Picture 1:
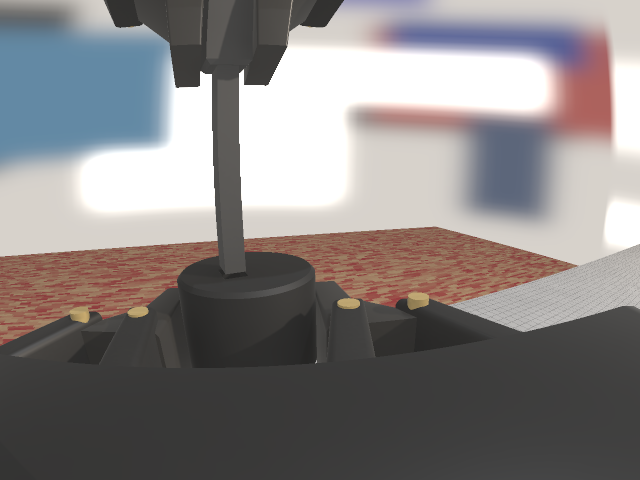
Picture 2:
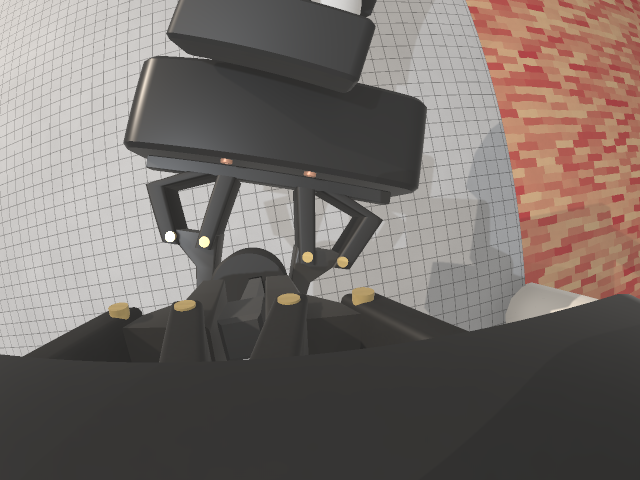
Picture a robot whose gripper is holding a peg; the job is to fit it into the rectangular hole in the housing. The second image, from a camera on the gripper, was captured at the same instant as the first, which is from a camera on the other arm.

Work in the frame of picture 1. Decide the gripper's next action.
It's lined up and straight, so slide it straight in.
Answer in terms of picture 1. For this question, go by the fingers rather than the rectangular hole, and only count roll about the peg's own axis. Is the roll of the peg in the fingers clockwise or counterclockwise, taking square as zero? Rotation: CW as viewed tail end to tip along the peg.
counterclockwise
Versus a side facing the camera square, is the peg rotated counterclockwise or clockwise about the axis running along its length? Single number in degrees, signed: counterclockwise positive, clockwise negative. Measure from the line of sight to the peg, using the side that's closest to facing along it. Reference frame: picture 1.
+11
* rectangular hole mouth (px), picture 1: (232, 272)
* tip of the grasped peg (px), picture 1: (232, 268)
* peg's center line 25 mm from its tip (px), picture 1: (226, 159)
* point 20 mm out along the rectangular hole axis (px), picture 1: (226, 186)
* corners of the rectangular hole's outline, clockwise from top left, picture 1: (218, 269), (239, 266), (247, 275), (224, 279)
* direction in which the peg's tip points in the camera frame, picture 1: [0.01, 0.97, 0.22]
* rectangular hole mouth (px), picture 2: (257, 286)
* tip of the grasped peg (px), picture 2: (257, 287)
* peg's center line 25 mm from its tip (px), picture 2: (253, 300)
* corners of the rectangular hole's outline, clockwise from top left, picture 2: (249, 278), (261, 276), (265, 294), (253, 297)
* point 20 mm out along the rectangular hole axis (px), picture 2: (254, 296)
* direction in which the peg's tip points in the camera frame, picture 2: [-0.13, -0.04, 0.99]
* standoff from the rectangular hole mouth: 1.0 mm
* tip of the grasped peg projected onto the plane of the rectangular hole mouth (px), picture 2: (257, 286)
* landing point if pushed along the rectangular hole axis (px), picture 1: (232, 272)
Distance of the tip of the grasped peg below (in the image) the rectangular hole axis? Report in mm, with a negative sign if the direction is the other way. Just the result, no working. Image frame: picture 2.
0.0
